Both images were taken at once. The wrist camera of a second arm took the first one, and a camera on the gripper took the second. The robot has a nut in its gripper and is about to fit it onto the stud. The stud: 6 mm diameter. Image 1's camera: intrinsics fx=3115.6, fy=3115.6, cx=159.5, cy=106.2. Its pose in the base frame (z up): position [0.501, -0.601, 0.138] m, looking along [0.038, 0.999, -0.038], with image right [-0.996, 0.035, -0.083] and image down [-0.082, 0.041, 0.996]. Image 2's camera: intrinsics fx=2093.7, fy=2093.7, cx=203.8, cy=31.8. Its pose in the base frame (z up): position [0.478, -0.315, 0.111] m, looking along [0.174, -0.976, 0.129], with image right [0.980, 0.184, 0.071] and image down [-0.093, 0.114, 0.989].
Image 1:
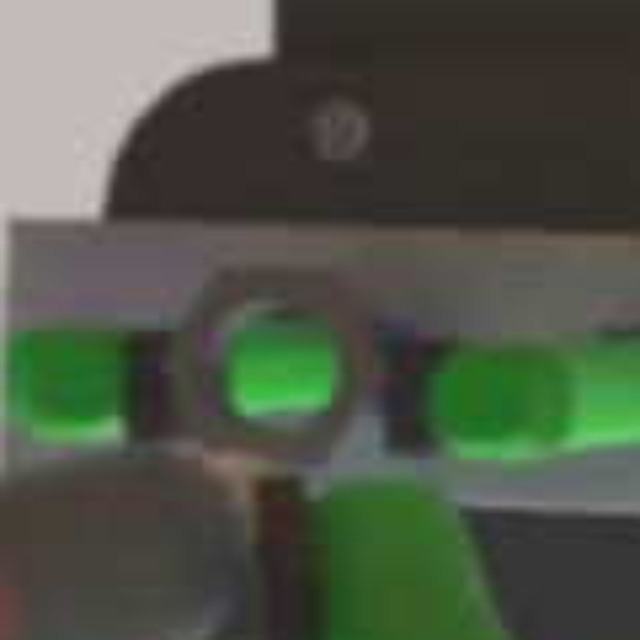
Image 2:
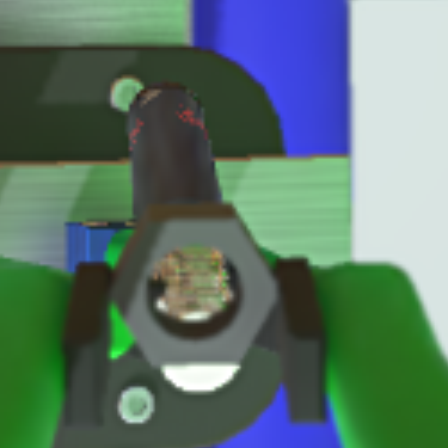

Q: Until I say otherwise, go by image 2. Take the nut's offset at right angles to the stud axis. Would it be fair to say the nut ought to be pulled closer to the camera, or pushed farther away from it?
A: pushed
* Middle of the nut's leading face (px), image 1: (270, 367)
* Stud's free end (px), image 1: (237, 515)
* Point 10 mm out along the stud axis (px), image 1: (267, 503)
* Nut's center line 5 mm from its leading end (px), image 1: (284, 366)
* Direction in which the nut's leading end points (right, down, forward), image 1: [-0.17, -0.07, -0.98]
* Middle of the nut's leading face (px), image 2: (191, 273)
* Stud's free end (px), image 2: (200, 351)
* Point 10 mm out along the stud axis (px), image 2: (206, 397)
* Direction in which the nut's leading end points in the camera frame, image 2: [-0.05, -0.14, 0.99]
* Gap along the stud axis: 5 mm
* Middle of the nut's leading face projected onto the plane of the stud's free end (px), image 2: (188, 255)
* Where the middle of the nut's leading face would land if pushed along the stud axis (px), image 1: (256, 368)
